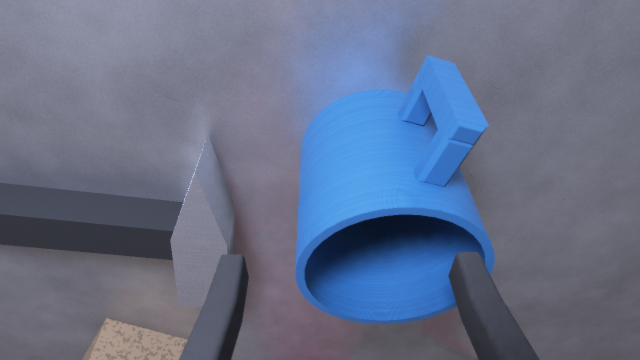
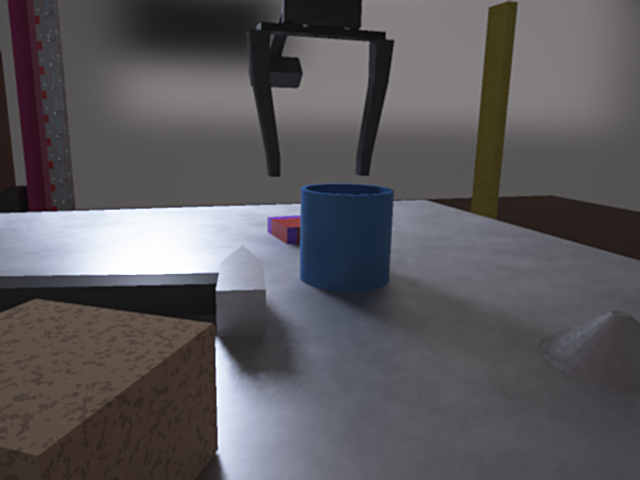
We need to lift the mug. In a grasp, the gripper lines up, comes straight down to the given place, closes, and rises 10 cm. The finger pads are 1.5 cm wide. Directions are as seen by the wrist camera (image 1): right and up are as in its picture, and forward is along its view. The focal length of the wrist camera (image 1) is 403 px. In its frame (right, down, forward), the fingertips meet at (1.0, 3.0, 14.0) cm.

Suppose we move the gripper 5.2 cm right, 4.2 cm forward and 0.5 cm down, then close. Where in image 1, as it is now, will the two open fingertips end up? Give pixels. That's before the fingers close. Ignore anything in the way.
(378, 258) and (536, 256)

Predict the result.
It's held firmly, and lifts cleanly.

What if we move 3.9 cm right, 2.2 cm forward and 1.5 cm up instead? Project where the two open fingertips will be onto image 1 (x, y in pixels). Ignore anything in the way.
(354, 217) and (531, 216)

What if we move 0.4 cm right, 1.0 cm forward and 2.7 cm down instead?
(262, 334) and (453, 332)

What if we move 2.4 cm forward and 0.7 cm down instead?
(257, 271) and (432, 269)
